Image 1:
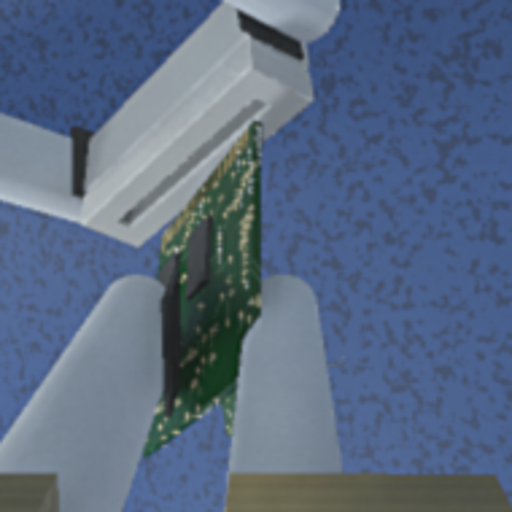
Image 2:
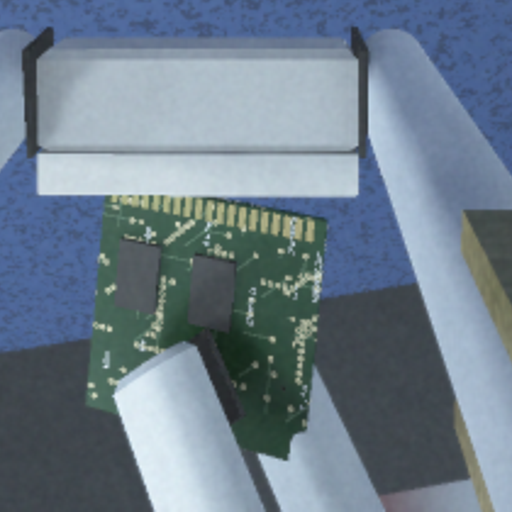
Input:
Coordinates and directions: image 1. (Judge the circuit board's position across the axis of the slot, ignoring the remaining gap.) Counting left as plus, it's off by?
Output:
-3.3 mm

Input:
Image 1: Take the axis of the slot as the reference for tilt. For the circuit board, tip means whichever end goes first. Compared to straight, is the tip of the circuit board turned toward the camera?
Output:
Yes

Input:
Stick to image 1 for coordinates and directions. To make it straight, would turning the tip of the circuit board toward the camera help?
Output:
No

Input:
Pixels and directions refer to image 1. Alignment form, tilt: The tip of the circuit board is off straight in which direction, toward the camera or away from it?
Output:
The tip is off straight by 5° toward the camera.

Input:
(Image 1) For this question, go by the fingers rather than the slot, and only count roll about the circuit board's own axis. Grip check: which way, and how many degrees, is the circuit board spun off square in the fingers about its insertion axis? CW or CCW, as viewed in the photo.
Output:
CW 28°

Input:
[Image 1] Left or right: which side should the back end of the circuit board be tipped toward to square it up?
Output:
Right

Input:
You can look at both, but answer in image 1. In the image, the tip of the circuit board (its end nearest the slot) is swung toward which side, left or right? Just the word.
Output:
right

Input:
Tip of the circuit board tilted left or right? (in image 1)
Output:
Right

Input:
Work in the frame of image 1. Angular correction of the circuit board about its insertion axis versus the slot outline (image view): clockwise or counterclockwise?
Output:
clockwise
